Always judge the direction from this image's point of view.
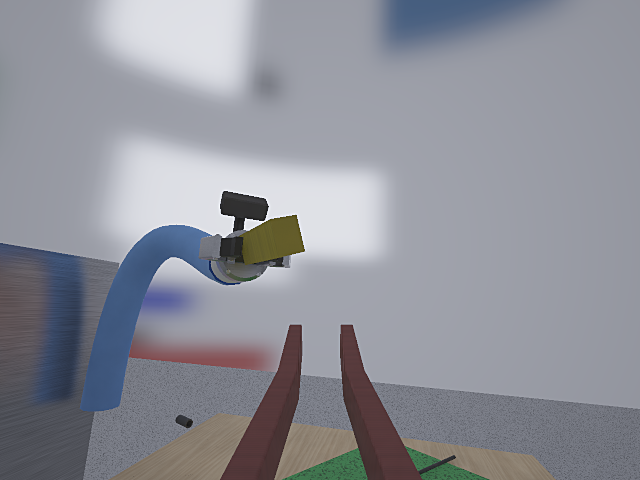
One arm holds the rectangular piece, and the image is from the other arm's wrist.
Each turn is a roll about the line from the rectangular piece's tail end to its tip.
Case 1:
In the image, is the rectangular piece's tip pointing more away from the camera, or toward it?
Toward
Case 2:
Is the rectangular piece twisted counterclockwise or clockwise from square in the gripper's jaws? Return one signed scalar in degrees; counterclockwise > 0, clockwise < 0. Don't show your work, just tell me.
19
